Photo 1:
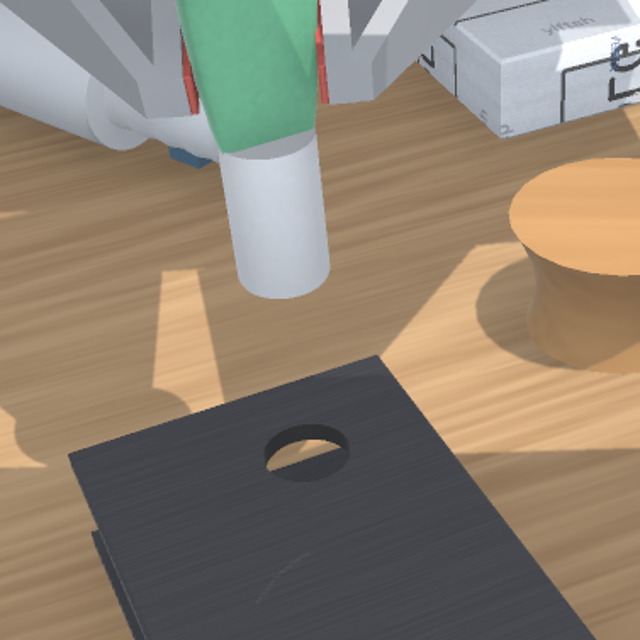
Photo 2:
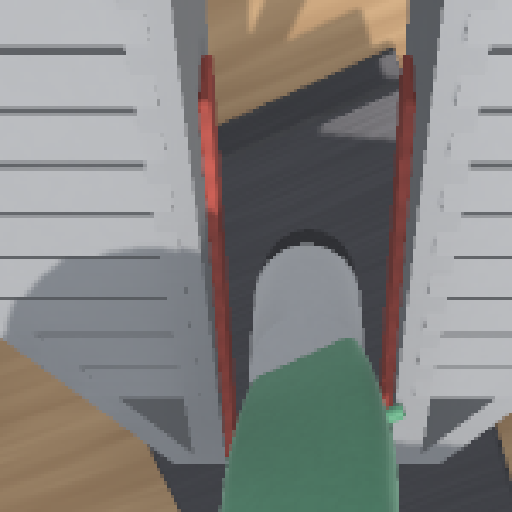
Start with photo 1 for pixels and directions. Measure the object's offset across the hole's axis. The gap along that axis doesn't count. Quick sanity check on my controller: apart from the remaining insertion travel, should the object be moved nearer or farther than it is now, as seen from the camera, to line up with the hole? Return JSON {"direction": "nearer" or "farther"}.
{"direction": "nearer"}

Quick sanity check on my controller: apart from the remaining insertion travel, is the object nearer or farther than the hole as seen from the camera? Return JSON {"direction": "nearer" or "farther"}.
{"direction": "farther"}
